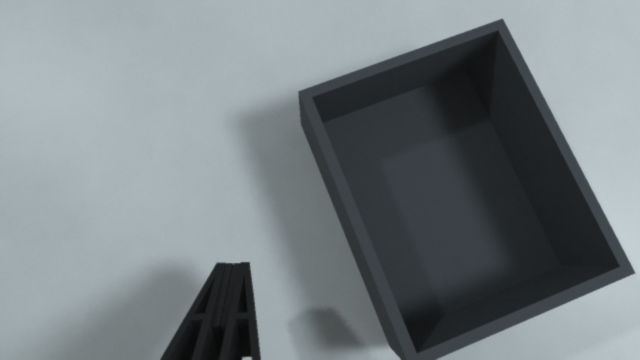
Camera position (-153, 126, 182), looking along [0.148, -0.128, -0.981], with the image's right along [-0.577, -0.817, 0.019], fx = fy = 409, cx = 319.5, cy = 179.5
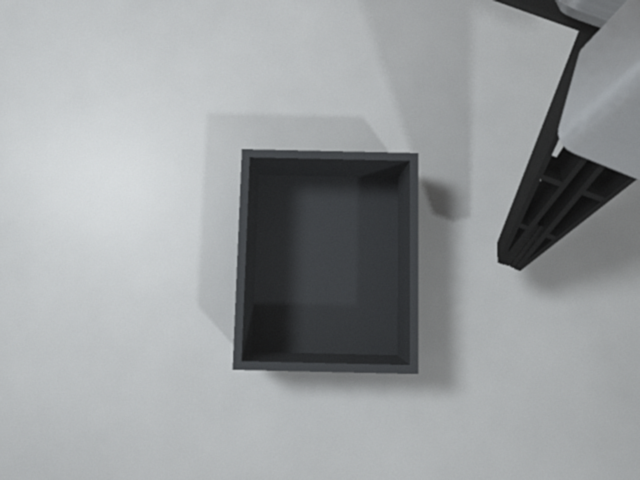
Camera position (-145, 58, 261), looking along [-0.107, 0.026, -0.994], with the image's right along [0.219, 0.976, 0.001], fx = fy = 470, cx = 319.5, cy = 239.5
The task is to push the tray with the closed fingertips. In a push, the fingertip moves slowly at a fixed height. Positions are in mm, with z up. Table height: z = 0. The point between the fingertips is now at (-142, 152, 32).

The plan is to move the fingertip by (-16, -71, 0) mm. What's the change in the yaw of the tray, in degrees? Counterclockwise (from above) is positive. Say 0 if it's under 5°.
0
